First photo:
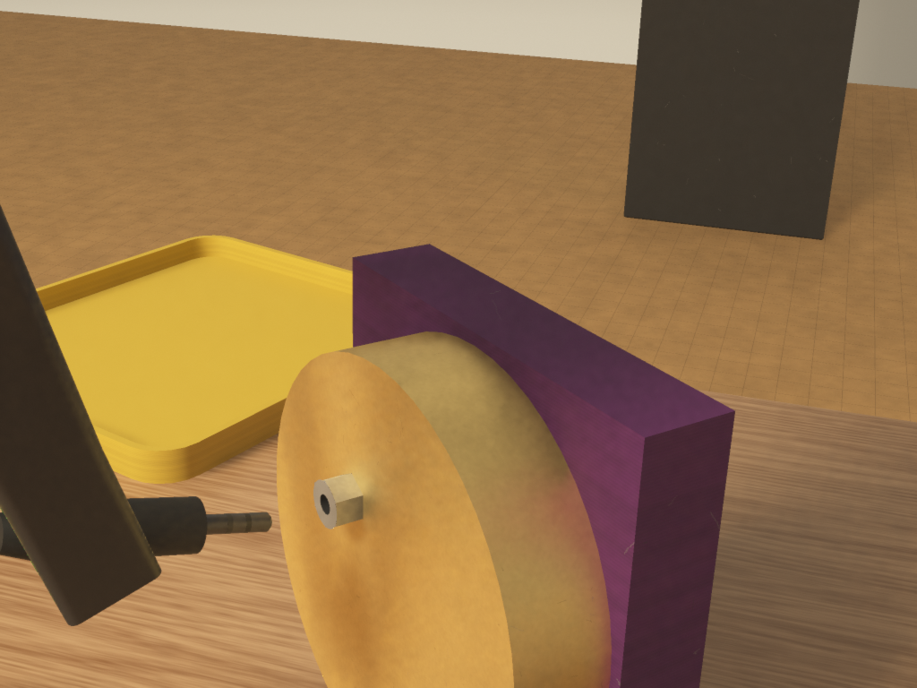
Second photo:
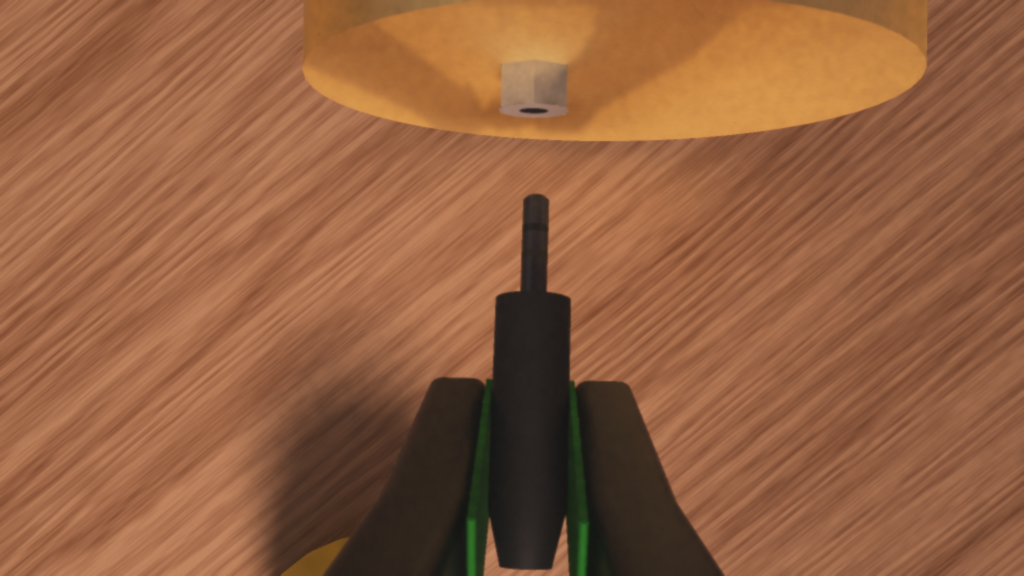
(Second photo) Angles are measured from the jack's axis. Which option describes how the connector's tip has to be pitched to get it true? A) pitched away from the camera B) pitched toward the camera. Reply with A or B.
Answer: B
